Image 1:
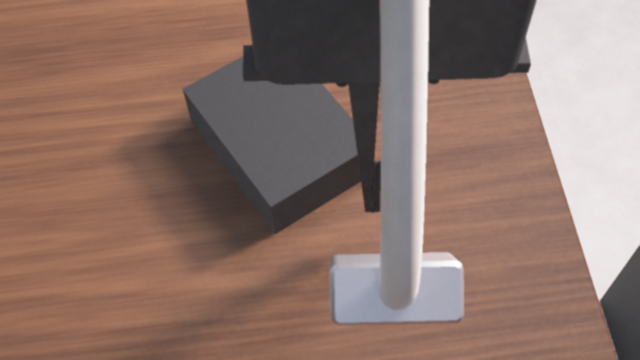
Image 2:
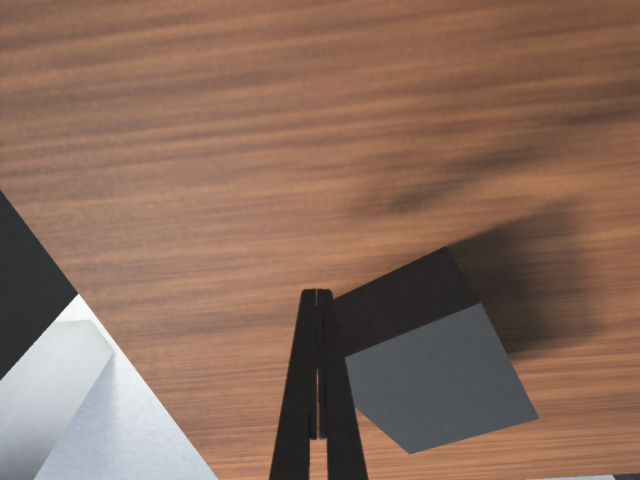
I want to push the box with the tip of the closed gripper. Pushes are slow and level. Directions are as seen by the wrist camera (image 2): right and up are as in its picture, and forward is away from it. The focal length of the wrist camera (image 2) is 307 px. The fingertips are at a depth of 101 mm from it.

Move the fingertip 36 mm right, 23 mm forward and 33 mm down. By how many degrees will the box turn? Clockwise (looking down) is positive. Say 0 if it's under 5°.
0

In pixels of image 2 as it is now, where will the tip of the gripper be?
(405, 365)

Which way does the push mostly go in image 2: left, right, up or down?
right

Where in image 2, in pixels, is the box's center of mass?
(425, 363)

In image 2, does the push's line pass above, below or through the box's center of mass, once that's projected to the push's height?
Through it

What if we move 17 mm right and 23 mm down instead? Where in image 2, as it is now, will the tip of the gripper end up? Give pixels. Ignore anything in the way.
(367, 364)

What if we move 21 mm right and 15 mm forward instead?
(373, 286)

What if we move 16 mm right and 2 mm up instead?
(366, 288)

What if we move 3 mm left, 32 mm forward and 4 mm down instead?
(310, 289)

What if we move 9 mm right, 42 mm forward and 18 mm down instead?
(336, 315)
